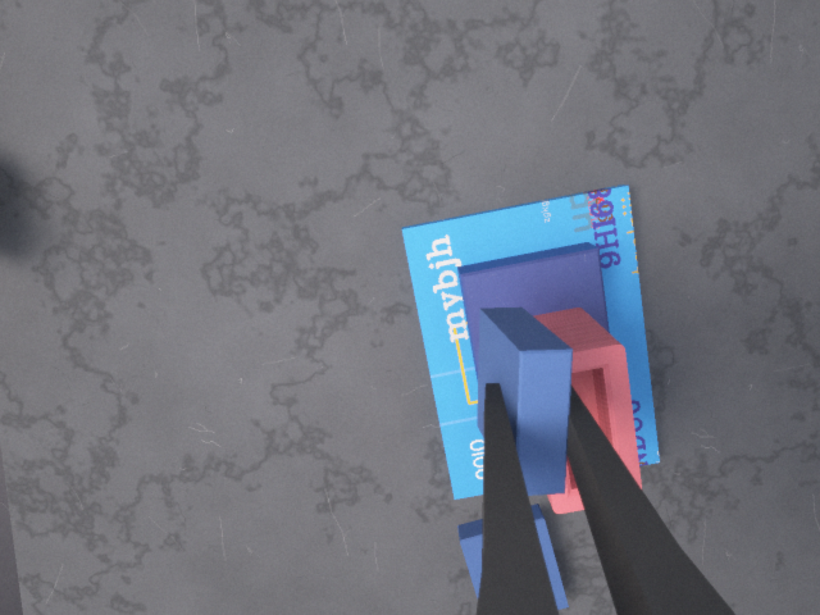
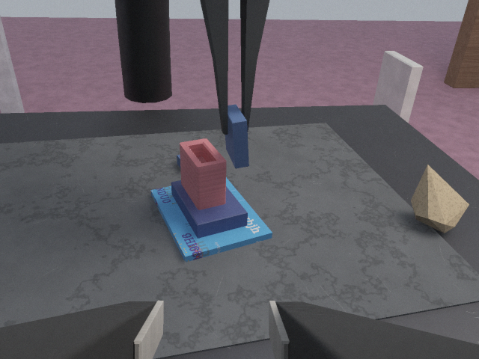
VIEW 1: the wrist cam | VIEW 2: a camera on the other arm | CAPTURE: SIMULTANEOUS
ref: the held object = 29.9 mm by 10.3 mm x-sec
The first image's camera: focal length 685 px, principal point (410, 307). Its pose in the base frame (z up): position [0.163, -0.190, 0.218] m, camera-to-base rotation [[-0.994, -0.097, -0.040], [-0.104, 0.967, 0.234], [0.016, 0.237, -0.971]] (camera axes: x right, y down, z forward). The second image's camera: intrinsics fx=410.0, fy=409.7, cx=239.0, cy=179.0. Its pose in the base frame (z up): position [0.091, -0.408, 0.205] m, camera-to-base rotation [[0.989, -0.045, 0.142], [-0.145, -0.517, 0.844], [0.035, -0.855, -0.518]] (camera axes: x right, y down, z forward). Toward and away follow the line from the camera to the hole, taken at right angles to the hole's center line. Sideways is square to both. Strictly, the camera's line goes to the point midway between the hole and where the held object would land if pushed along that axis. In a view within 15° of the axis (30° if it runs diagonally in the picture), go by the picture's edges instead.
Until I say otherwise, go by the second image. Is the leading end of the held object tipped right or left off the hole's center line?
right
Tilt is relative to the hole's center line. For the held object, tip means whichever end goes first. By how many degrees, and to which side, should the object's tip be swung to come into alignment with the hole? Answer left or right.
5 degrees, left
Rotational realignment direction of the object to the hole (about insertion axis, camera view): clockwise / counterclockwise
counterclockwise
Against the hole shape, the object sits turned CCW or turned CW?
CW
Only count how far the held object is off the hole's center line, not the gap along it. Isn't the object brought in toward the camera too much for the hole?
Yes
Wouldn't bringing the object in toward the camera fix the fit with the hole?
No
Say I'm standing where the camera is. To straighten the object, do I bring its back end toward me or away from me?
Away
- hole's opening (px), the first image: (588, 431)
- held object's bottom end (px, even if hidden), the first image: (498, 366)
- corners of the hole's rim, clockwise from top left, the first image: (555, 377), (604, 368), (619, 483), (572, 491)
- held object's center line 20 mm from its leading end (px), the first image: (520, 395)
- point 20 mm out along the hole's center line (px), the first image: (611, 468)
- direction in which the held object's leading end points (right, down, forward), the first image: [-0.11, -0.22, 0.97]
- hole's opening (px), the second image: (202, 151)
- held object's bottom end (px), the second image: (237, 158)
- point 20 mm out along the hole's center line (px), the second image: (201, 128)
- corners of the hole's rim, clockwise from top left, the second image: (187, 144), (202, 142), (217, 159), (202, 162)
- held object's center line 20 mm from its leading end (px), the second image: (235, 134)
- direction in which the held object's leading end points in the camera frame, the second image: [0.05, 0.83, 0.55]
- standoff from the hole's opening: 1.8 mm
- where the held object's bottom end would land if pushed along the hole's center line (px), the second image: (237, 160)
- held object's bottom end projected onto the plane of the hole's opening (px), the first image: (497, 364)
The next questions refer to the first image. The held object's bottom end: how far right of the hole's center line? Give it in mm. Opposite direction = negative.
-11.4
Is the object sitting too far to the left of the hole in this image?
Yes
